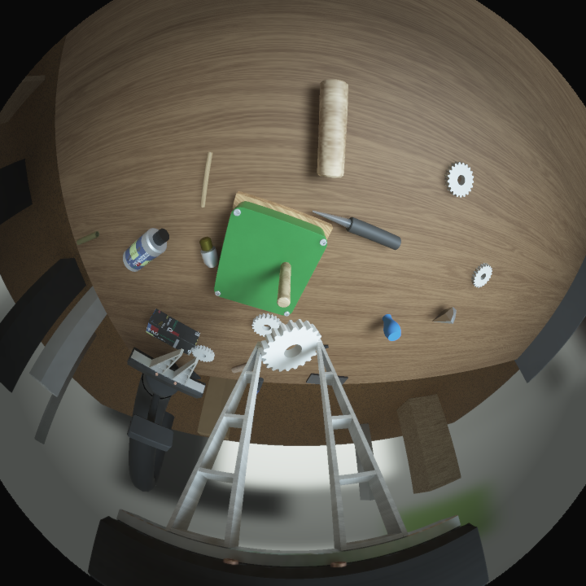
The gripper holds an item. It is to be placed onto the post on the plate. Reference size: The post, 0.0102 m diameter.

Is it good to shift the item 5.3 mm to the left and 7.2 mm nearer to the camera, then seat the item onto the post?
No. Swing the item's back end 21° to the left and 5° further from the camera, pivoting on its leading end. Then make that move, and guide it straight on.
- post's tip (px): (283, 303)
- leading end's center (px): (289, 343)
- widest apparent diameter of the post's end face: 11 px
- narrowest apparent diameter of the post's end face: 8 px
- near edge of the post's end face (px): (283, 298)
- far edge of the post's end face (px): (283, 307)
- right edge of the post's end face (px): (289, 303)
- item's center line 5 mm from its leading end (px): (291, 348)
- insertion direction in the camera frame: [0.00, -0.62, 0.78]
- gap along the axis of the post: 33.6 mm
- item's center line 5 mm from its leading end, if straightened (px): (289, 349)
